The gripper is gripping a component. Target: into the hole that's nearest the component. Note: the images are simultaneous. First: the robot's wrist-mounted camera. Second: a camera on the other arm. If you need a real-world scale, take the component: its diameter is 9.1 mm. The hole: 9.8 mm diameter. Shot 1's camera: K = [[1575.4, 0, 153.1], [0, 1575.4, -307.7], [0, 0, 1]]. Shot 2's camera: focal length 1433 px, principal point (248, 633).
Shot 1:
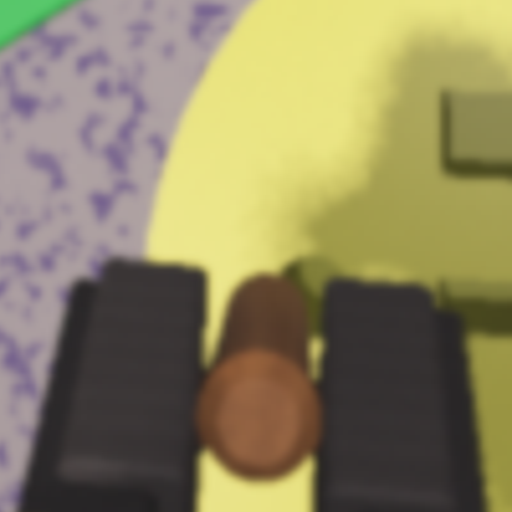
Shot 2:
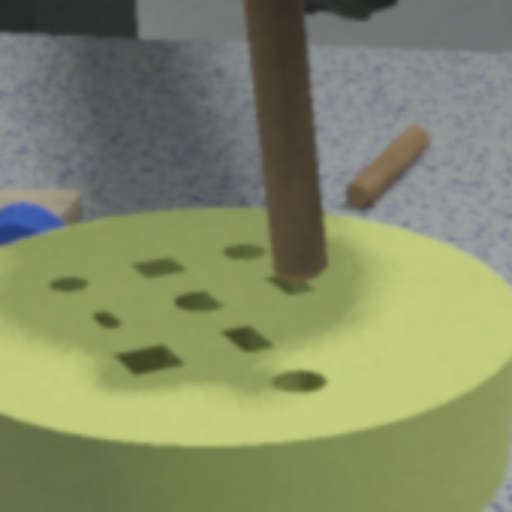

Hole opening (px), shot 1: (312, 296)
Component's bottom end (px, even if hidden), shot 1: (265, 313)
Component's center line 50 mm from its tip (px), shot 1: (260, 396)
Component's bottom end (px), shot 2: (301, 276)
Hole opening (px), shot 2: (299, 381)
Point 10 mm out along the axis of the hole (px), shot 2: (300, 327)
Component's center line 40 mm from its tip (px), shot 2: (274, 17)
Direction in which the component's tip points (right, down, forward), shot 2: [0.12, 0.87, 0.48]
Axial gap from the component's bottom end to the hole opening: 20.2 mm
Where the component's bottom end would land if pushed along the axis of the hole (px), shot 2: (300, 388)
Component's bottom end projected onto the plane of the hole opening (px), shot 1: (290, 283)
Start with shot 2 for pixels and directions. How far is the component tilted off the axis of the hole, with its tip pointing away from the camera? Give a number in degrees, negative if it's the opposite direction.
-6
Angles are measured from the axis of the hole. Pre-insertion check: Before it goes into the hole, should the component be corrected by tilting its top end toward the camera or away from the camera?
Its top end should be tilted 6° toward the camera.
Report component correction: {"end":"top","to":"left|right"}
{"end":"top","to":"right"}
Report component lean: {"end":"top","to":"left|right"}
{"end":"top","to":"left"}
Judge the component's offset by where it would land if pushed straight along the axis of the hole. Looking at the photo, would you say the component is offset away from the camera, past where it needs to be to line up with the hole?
No
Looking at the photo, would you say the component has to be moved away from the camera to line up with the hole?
Yes
